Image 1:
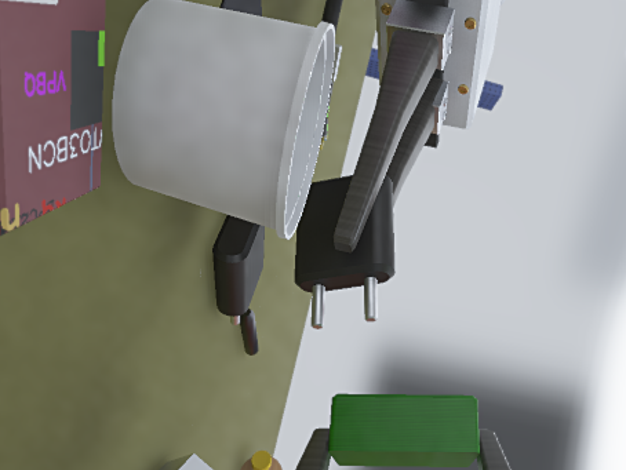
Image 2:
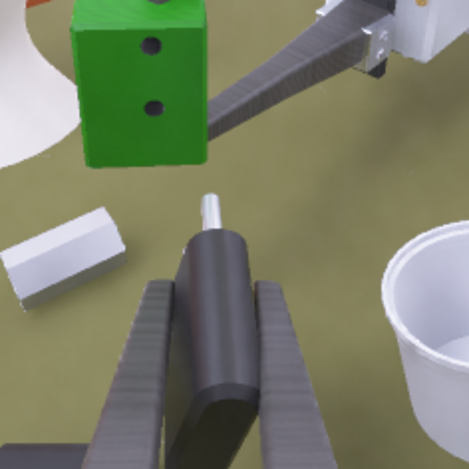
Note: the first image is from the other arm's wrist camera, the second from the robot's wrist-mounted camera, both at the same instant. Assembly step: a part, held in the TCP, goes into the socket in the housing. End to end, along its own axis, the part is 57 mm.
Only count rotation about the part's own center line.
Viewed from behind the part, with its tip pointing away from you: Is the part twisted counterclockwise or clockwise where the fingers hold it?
Clockwise
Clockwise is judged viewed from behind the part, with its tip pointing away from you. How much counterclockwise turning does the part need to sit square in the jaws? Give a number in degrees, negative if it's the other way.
14
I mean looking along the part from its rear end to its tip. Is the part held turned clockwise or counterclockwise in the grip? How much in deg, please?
14° clockwise
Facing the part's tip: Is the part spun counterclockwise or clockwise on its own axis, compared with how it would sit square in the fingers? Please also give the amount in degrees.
14° counterclockwise
